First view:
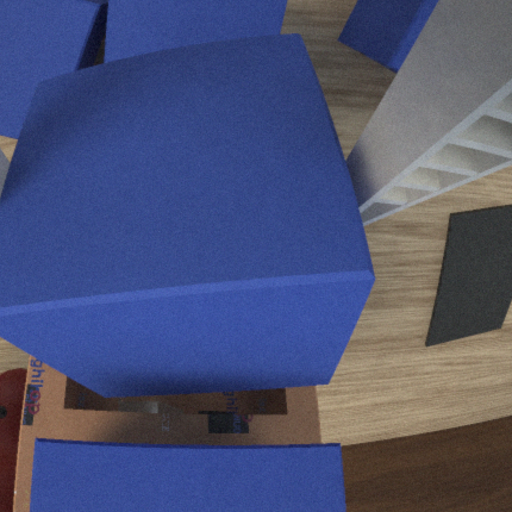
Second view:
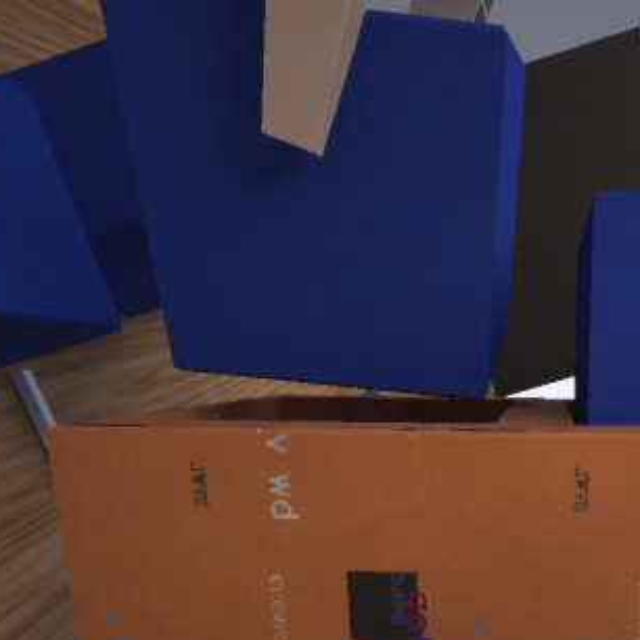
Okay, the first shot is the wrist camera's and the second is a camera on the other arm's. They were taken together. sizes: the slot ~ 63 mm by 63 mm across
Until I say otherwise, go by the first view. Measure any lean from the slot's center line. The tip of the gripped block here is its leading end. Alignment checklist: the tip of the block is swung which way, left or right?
right
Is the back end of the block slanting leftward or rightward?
It slants leftward.
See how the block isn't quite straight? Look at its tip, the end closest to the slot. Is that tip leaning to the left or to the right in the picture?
Right
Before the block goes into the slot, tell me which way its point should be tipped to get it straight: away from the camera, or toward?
Toward
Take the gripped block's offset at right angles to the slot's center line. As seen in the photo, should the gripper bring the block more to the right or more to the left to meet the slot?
It should bring it more to the left.
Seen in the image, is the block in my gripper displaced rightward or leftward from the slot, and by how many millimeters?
Rightward, 7.6 mm
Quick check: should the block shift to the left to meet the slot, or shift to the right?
It should shift to the left.
